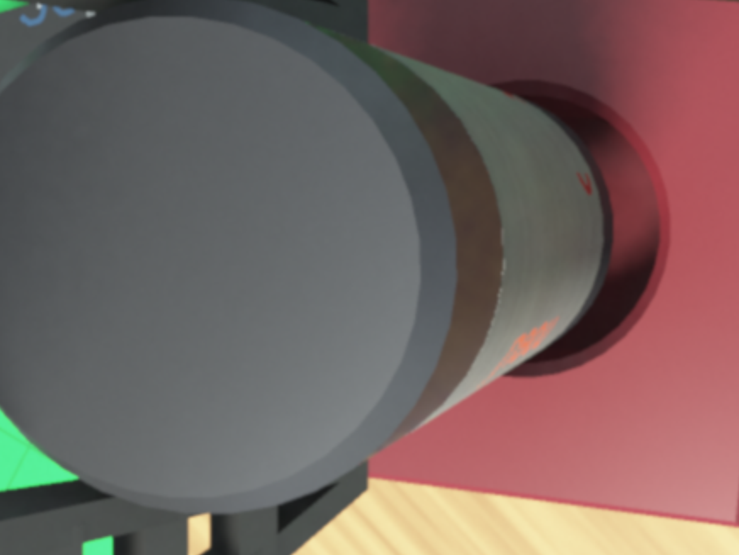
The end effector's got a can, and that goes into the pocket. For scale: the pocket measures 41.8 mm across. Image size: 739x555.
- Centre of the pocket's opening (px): (523, 228)
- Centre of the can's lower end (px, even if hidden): (483, 227)
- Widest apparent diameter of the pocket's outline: 272 px
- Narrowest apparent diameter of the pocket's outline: 263 px
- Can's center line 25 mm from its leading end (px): (414, 234)
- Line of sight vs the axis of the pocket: 20°
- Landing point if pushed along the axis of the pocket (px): (488, 227)
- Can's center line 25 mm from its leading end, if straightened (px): (401, 219)
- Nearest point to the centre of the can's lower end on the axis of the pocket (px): (518, 227)
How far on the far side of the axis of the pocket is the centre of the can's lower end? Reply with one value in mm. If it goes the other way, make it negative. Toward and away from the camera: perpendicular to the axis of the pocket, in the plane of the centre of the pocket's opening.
5.5
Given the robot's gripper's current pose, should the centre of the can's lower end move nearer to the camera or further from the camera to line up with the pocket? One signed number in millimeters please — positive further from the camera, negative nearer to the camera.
-5.5
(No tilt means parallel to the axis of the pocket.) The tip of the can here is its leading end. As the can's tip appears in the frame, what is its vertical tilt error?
Tip tilted up
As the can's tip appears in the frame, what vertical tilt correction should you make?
Tip tilted down
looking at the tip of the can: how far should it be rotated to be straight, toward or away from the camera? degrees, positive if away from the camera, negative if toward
-4°
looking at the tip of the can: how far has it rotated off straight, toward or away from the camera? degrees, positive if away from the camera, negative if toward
+4°
